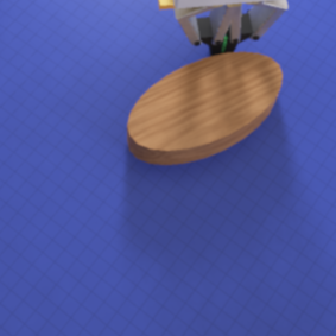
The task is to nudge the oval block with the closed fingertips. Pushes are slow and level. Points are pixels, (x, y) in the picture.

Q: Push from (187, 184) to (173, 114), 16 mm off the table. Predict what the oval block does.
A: It slides, and turns clockwise by about 25° (seen from above).
